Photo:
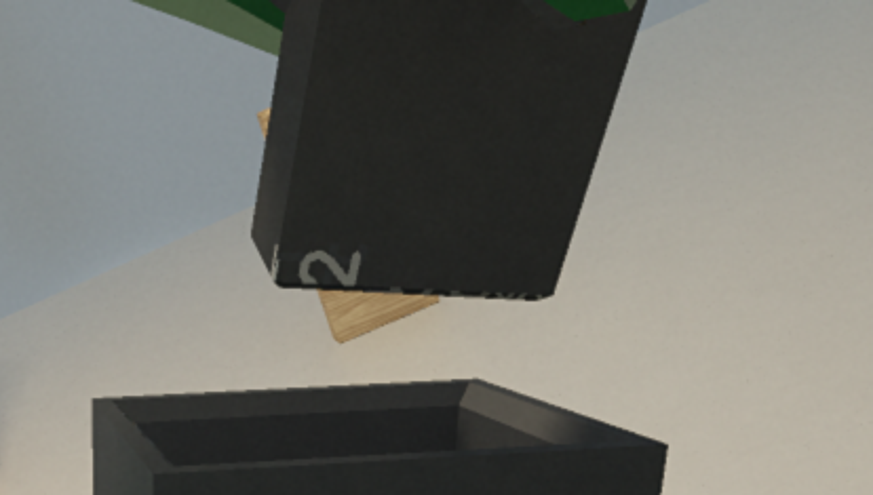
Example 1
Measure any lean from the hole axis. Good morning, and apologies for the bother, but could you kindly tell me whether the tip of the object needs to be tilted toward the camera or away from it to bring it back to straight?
Toward
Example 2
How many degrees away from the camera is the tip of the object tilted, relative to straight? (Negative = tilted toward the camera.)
12.9°
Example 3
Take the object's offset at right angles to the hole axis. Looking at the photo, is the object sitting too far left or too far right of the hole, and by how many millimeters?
Too far right, 2.4 mm
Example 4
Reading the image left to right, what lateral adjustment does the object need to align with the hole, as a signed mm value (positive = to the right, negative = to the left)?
-2.4 mm
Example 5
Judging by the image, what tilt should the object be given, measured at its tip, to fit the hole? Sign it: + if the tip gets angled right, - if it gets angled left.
8.6°
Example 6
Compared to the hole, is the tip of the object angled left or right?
Left.
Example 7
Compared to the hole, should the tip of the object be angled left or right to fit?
Right.
